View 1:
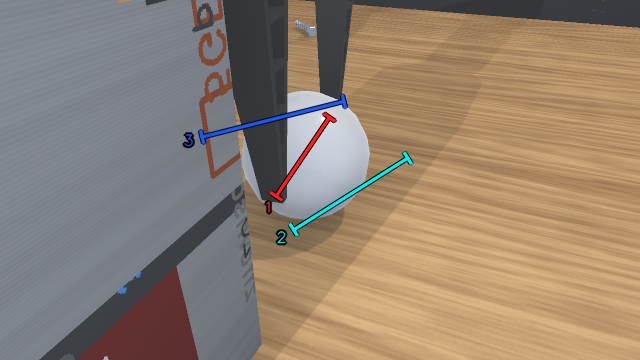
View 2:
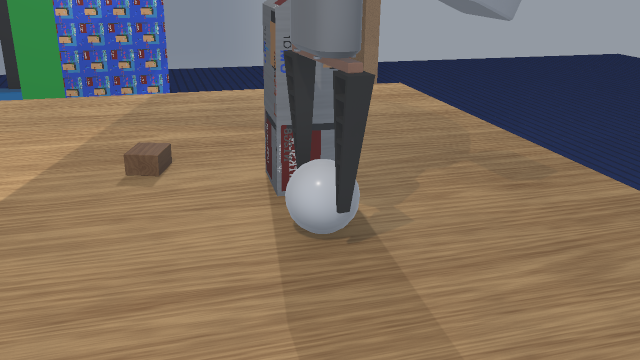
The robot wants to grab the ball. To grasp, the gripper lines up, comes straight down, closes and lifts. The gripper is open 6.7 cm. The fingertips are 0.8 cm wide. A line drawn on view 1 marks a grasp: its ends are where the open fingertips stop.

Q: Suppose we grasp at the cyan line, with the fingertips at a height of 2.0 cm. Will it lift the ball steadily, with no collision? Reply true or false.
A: false
